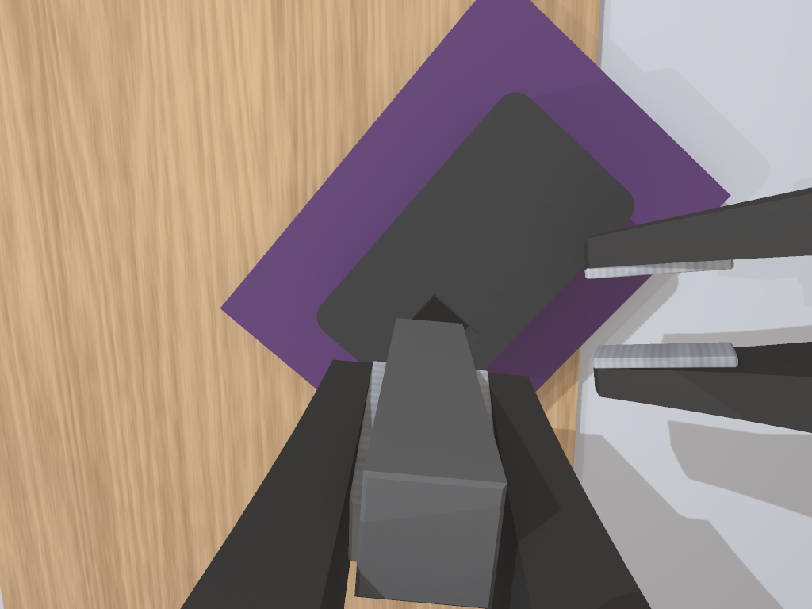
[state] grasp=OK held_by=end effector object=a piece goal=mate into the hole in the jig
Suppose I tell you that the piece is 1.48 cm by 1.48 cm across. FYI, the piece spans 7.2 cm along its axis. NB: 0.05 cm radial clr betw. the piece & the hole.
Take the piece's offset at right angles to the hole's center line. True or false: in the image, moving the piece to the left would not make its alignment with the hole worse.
False
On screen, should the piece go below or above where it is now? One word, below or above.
below
